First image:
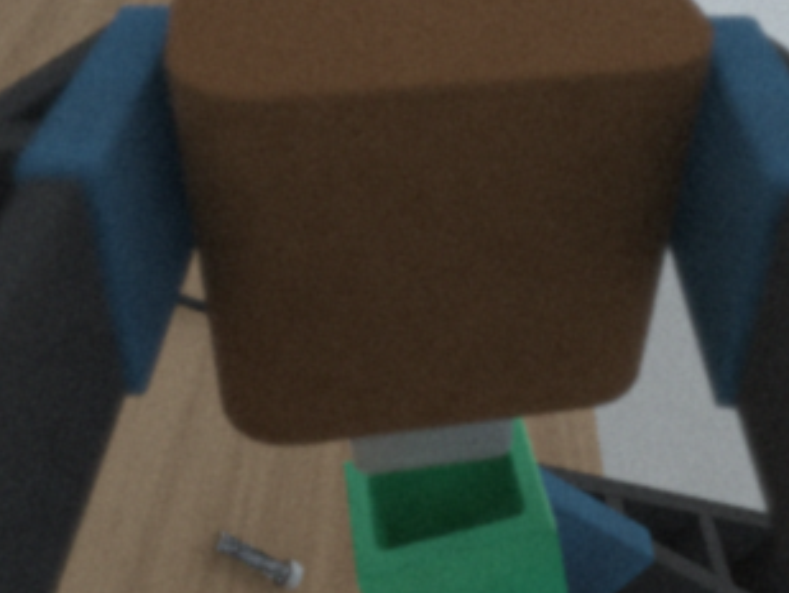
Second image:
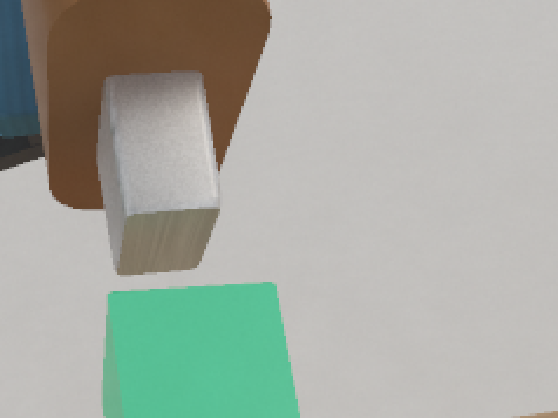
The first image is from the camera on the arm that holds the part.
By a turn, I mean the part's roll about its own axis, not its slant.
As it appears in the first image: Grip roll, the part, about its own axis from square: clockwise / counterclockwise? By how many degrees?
11 deg counterclockwise
